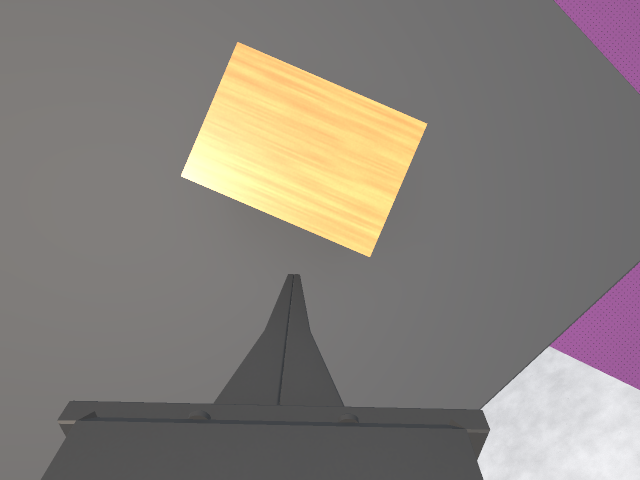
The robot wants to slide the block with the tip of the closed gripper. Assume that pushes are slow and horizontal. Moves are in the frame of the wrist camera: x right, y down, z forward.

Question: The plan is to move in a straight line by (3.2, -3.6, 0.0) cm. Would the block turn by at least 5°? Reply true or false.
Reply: true
